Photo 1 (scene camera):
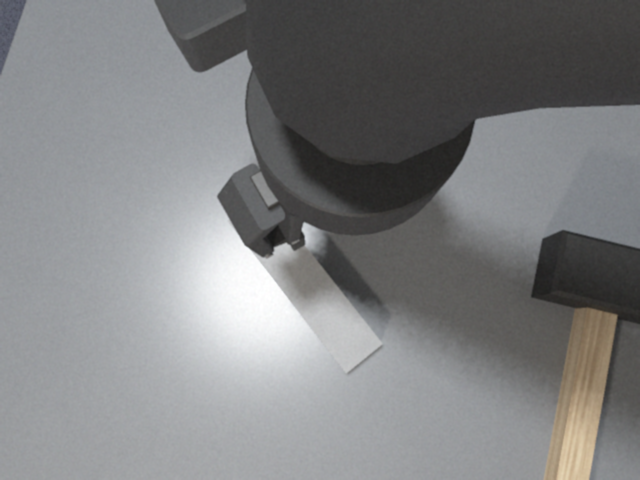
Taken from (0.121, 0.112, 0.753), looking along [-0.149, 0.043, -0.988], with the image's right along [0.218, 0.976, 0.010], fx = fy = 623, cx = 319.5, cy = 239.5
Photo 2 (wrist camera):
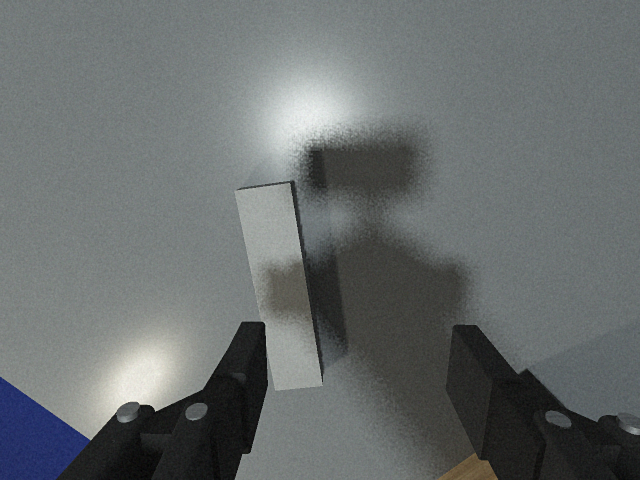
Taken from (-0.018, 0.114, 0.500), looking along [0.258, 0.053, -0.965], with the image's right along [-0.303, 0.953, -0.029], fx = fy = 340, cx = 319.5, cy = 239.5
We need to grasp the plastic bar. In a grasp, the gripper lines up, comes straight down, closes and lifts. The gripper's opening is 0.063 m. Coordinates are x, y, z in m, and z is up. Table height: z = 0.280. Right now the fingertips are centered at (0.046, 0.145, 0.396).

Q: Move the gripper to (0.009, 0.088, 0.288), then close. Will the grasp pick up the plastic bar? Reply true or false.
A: true

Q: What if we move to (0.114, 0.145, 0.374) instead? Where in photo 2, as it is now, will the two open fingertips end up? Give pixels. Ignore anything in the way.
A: (236, 448) and (373, 452)

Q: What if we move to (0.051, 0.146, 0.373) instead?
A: (276, 335) and (428, 337)

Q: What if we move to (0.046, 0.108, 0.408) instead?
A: (143, 344) and (347, 348)

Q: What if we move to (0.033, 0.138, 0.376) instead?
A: (268, 294) and (428, 296)
